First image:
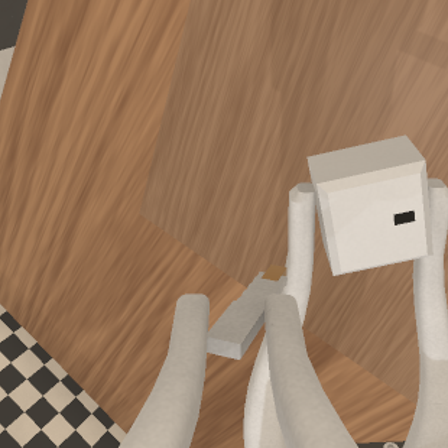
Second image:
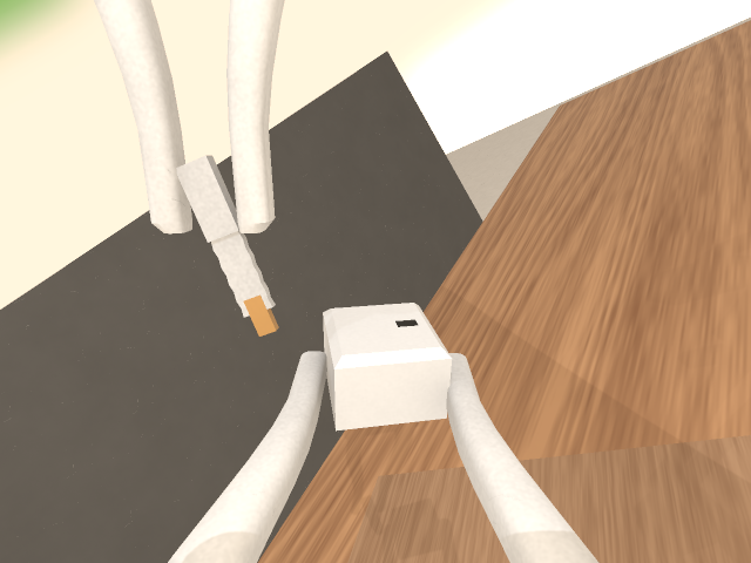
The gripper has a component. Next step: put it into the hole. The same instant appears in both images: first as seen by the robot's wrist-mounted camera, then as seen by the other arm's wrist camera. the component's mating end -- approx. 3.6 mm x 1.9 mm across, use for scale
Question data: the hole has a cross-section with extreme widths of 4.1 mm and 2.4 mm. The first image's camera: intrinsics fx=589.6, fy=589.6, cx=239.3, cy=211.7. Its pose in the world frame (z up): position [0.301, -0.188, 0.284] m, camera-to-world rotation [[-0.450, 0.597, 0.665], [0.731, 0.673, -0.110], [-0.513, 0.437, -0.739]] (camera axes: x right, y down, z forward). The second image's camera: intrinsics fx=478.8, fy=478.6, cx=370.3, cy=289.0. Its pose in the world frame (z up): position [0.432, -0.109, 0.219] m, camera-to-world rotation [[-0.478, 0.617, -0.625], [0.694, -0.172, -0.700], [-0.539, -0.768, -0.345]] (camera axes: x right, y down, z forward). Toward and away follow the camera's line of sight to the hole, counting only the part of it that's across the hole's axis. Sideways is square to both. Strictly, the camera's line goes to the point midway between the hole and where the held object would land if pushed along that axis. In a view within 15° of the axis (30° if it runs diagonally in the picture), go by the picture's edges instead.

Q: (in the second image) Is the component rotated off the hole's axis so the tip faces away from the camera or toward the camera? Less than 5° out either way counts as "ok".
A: Toward

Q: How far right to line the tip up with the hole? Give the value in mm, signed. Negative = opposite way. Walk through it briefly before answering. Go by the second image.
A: Tip at [269, 332], hole at [406, 323]
Gap along the axis ≈ 2.8 mm
Pushed straight in, it lands at [270, 345]
Its miss has a component of 136.5 px left
Scale that way ≈ 4.94 px/mm
Offset = 136.5 / 4.94 = 27.6 mm
Answer: 27.6

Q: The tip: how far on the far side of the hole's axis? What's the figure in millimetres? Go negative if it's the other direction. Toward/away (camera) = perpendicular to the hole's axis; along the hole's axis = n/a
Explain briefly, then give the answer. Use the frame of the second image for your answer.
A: The second image: tip at [269, 332], hole at [406, 323]
The first image: tip at [279, 269], hole at [404, 217]
Let g be the gap along the axis, d the offset away from the second image's camera, and s the offset to the right in the second image
s ≈ -27.7 mm
In the second image it looks -3.0 mm out along the axis: 0.89 g + 0.46 d + 0.07 s = -3.0
In the first image it looks -3.0 mm out along the axis: 0.55 g - 0.75 d + 0.37 s = -3.0
Solving: g = 2.8 mm, d = -7.6 mm
Answer: -7.6

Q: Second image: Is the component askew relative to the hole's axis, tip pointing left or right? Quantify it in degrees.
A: Right, 21°
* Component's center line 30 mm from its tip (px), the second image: [202, 182]
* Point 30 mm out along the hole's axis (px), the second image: [412, 180]
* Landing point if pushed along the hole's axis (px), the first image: [277, 262]
